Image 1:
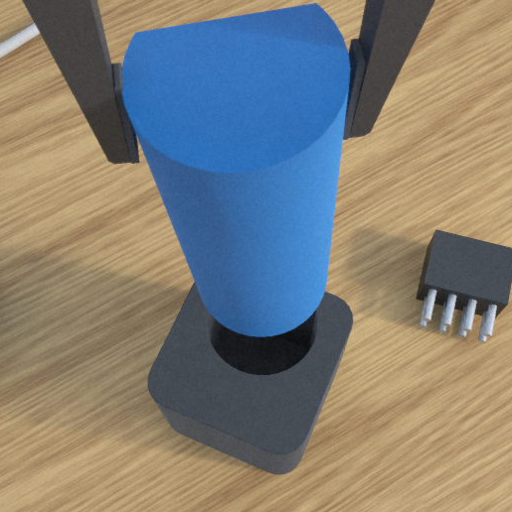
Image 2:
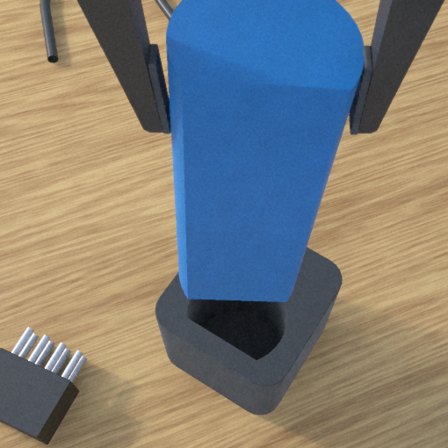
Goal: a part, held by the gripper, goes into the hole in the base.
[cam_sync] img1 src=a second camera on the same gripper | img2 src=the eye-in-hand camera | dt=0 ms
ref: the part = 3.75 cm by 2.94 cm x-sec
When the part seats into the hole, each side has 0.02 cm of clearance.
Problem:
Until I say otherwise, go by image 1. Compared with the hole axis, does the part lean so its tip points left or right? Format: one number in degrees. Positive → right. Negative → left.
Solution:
2
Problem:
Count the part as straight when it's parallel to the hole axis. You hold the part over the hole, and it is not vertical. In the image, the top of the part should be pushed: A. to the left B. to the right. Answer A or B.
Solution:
B
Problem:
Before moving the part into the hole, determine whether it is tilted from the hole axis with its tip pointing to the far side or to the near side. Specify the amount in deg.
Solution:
3° to the far side
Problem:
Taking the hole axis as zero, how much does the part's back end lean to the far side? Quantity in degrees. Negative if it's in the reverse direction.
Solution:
-3
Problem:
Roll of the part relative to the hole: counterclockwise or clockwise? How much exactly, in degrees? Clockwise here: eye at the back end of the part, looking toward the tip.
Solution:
32° counterclockwise
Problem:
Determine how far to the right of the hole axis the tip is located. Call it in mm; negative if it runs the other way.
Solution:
0.1
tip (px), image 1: [261, 274]
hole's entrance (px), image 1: [262, 321]
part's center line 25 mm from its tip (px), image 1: [257, 240]
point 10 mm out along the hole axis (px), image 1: [262, 311]
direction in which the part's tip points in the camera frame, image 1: [0.06, 0.32, 0.95]
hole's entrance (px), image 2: [237, 315]
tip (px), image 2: [237, 269]
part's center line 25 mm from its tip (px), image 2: [242, 230]
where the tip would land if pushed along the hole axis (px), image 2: [236, 315]
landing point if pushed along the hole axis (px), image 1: [262, 321]
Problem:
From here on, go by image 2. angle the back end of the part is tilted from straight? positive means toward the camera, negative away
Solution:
-2°
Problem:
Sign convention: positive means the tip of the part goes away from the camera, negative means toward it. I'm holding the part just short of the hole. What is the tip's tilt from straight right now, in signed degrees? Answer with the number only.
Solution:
-2
